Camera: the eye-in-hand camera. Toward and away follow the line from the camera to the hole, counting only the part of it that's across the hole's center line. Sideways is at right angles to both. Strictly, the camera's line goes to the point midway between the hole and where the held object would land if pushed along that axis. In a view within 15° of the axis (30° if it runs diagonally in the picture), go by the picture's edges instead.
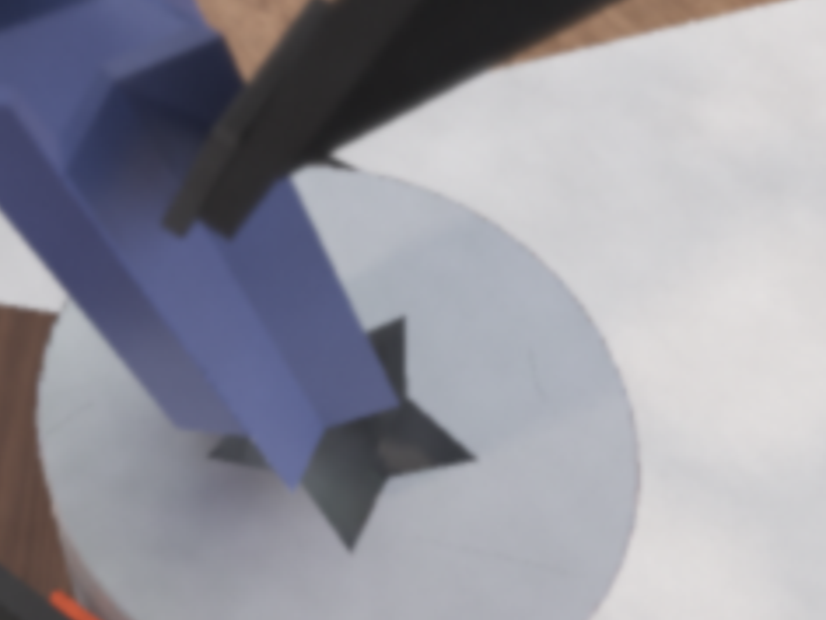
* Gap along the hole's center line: 11.2 mm
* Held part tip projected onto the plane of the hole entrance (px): (275, 413)
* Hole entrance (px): (335, 418)
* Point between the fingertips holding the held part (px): (84, 87)

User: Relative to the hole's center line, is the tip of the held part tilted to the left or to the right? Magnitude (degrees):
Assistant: Right, 18.3 degrees

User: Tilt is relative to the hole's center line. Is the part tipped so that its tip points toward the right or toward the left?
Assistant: Its tip points toward the right.
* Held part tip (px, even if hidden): (283, 388)
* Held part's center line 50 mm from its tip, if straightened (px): (330, 233)
